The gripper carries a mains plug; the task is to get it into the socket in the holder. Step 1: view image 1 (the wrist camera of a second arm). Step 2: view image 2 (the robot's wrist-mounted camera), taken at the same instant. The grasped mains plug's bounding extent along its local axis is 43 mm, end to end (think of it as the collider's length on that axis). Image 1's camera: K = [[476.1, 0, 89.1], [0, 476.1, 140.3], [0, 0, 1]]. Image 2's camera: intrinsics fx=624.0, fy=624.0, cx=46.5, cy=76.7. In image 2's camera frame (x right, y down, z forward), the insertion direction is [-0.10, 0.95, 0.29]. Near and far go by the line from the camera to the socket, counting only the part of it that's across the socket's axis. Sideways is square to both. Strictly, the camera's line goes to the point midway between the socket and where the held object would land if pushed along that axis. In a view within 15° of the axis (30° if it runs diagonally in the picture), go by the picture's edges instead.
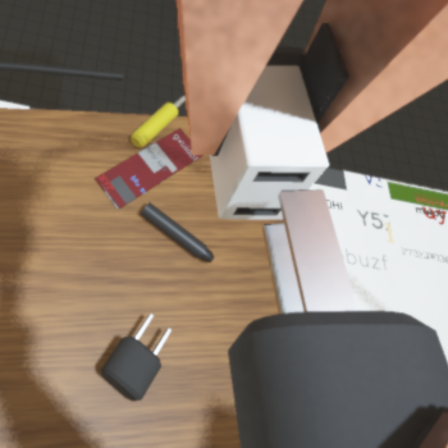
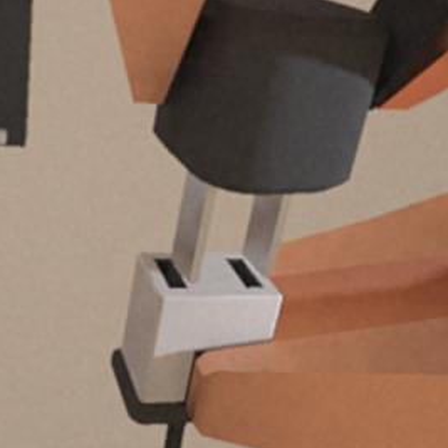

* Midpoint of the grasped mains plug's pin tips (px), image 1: (289, 208)
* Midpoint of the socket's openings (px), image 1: (268, 195)
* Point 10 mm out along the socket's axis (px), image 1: (280, 253)
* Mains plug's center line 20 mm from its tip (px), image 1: (320, 339)
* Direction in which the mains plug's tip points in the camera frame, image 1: [0.01, -0.84, 0.55]
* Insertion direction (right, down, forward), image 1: [0.01, -0.84, 0.55]
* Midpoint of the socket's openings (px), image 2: (207, 272)
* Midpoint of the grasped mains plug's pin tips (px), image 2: (220, 269)
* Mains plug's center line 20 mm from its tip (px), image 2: (245, 152)
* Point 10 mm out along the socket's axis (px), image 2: (219, 217)
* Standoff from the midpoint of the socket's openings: 2.6 mm
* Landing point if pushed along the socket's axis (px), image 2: (217, 283)
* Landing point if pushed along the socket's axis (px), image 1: (286, 194)
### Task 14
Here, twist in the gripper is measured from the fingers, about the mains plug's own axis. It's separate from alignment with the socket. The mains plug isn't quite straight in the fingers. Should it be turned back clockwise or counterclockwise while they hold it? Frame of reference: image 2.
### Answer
It should be turned back clockwise, 16 degrees.
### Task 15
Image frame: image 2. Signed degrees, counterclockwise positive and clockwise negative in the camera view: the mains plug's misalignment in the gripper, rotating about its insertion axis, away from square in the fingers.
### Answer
16°
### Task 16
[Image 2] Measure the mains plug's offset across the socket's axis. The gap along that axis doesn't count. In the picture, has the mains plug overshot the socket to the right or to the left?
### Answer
It has overshot to the right.
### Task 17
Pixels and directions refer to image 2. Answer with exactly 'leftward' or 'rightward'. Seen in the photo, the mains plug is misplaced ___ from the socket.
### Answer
rightward
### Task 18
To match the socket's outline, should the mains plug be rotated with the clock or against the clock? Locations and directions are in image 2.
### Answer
with
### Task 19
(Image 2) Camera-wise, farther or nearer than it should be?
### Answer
Nearer
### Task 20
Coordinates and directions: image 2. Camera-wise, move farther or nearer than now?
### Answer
Farther
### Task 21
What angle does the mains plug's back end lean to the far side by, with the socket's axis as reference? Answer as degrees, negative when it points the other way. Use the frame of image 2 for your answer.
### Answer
0
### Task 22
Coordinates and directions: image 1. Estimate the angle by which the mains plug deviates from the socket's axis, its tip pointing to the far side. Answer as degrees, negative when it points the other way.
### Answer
0
